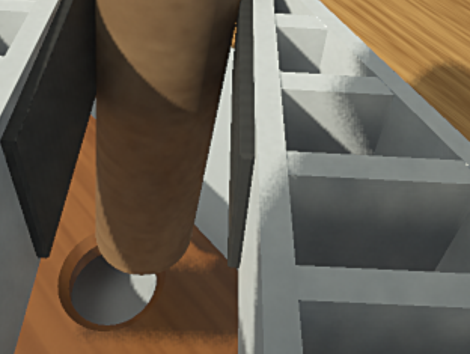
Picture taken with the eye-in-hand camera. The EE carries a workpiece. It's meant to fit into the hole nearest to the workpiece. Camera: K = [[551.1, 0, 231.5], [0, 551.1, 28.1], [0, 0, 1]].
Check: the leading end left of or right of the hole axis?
Right
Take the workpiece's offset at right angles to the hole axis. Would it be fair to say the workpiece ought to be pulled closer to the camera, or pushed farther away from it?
pushed
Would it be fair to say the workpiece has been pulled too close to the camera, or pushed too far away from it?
pulled
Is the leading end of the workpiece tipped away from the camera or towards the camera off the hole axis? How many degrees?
Away, 2 degrees
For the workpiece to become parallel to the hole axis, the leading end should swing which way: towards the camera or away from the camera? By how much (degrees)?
Towards, 2 degrees
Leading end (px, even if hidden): (143, 234)
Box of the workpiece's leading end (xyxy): [107, 203, 179, 269]
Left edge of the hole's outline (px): (67, 285)
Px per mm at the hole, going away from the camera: 5.0
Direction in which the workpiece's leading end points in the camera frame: [-0.16, 0.76, 0.63]
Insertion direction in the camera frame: [-0.06, 0.77, 0.63]
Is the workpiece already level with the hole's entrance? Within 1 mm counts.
No
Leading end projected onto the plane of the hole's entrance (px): (147, 278)
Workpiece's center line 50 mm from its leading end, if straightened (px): (126, 7)
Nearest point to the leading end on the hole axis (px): (105, 231)
